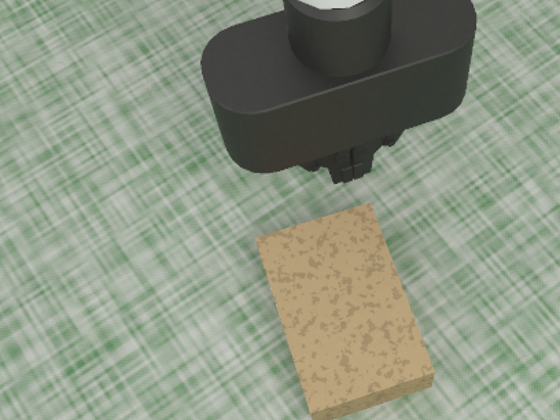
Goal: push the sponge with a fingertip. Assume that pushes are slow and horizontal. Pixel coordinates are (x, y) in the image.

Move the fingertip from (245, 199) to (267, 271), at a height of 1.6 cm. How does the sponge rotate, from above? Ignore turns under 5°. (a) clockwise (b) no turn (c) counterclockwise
c
